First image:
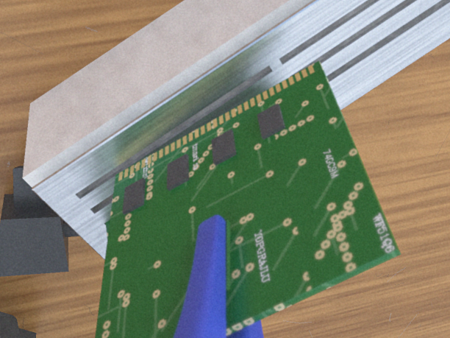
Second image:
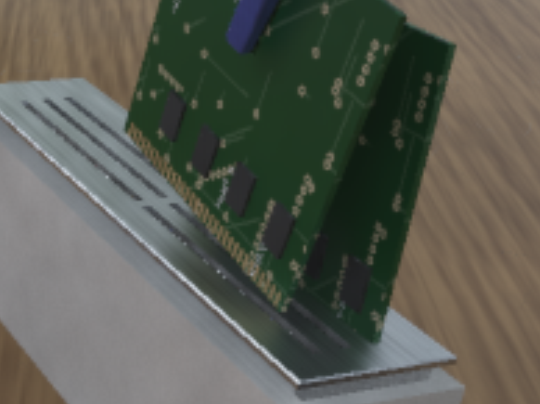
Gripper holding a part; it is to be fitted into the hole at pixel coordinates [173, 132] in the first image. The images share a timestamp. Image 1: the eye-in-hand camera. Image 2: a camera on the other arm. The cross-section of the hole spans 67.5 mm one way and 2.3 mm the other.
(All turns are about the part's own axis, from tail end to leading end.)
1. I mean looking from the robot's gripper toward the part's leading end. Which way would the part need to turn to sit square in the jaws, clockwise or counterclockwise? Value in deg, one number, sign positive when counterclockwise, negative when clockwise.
+8

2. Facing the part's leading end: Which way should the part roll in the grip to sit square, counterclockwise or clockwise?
Clockwise
